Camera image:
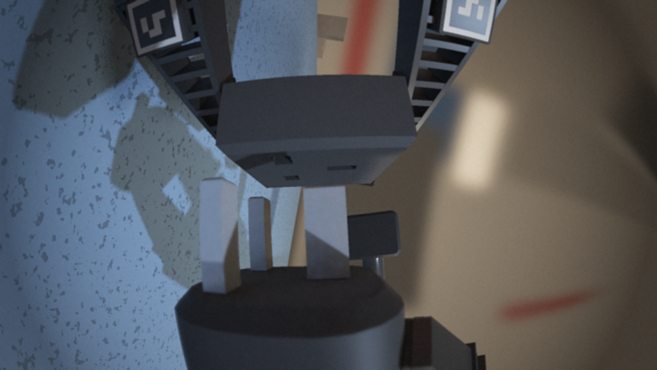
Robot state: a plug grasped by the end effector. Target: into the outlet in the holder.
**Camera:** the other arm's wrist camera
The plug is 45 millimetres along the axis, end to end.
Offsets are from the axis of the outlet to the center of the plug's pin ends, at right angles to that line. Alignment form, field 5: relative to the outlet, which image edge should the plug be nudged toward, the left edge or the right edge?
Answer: Right edge

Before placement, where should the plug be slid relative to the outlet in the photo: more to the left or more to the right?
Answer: It should be slid more to the right.

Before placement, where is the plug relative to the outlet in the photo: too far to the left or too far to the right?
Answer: It's too far to the left.

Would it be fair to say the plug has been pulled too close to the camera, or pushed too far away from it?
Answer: pulled

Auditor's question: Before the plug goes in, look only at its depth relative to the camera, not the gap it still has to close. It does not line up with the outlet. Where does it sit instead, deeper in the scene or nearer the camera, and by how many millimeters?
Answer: Nearer the camera, 24.6 mm
